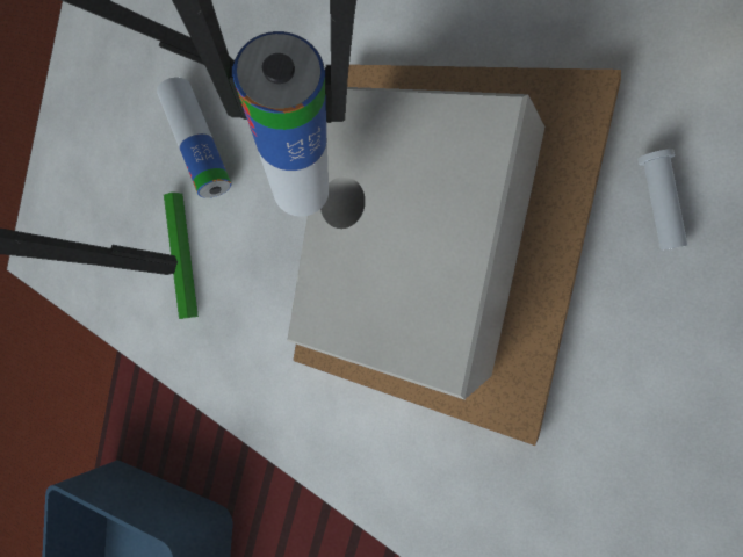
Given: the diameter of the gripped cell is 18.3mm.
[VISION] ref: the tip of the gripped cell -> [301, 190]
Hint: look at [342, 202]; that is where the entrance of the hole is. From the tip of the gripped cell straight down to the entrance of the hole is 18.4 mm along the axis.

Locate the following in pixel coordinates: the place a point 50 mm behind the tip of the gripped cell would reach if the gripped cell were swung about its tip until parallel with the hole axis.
[179, 161]
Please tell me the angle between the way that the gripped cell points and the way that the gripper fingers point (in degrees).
0°
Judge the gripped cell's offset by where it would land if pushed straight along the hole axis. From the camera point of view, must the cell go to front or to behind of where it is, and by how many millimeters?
To front, 5.3 mm
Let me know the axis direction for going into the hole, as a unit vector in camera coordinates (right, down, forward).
[0.45, -0.02, 0.89]
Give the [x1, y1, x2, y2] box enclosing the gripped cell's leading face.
[273, 164, 328, 216]
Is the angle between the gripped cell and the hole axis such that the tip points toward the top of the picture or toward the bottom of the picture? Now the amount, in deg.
Down, 20°
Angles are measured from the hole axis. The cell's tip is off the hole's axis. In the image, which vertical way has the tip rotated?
Down
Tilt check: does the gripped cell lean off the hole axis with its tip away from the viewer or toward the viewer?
Away
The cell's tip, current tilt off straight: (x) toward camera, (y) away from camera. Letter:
y
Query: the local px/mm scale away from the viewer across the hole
2.4
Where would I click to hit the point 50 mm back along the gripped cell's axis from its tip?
[286, 110]
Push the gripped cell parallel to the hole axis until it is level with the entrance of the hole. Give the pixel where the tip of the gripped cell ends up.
[330, 197]
